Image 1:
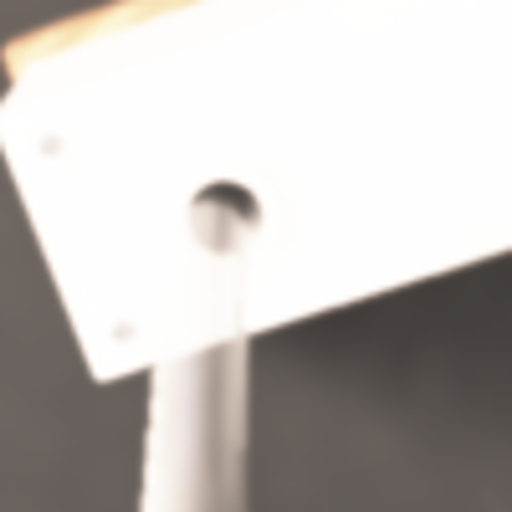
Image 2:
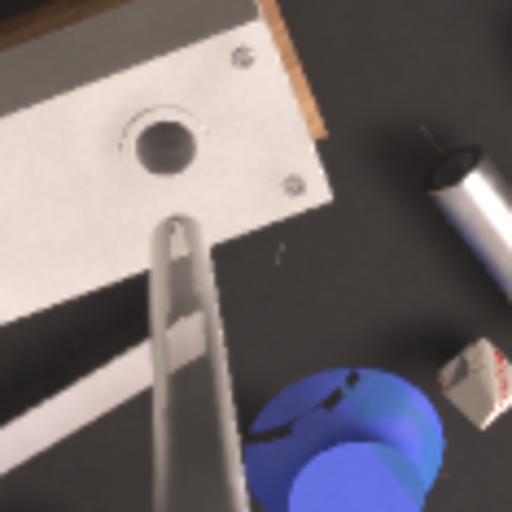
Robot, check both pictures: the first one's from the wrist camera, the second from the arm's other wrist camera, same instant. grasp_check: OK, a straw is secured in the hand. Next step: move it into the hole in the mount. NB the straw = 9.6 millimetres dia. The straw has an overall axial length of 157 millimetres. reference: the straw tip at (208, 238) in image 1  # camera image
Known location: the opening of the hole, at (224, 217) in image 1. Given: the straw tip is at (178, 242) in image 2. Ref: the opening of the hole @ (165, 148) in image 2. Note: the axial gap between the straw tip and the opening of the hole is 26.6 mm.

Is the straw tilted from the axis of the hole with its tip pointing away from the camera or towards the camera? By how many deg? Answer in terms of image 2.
13 degrees away

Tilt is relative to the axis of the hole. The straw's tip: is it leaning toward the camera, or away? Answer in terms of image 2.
away

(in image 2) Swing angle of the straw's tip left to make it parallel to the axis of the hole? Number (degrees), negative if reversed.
+1

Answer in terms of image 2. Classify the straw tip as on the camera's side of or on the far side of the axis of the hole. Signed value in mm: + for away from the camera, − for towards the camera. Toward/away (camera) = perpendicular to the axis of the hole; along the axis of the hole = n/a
+5

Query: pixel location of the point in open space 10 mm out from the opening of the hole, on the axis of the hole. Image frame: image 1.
(219, 239)

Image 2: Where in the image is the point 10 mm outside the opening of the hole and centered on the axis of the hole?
(169, 172)

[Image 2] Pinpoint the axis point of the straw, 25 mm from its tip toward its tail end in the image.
(182, 286)

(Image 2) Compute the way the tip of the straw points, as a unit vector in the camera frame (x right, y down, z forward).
[-0.04, -0.20, 0.98]

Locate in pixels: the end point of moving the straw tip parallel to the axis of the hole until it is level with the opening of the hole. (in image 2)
(167, 174)

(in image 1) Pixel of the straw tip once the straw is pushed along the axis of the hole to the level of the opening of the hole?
(222, 179)

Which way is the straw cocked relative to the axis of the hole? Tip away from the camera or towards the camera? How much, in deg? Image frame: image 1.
12 degrees towards

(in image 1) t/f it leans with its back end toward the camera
false

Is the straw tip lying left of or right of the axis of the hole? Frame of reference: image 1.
left

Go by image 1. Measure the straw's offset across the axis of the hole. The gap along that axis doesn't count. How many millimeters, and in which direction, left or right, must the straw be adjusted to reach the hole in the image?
1 mm, right
